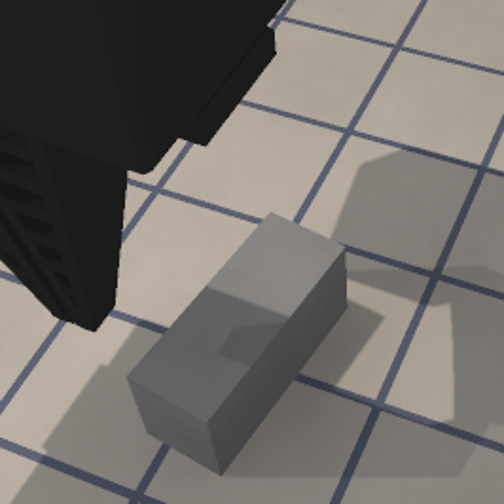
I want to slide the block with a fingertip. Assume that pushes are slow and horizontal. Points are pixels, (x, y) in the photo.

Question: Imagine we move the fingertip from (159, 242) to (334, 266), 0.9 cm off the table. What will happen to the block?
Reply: It slides, and turns clockwise by about 35° (seen from above).
